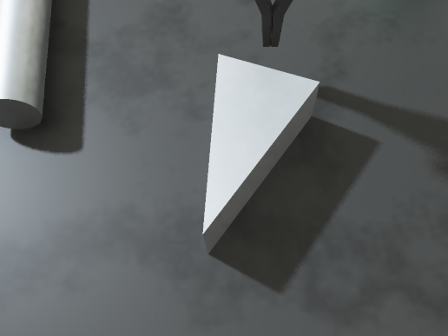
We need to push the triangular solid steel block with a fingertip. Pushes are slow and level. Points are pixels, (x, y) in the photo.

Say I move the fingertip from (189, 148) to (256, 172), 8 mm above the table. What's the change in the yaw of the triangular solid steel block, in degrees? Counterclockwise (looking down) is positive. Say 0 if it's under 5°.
36
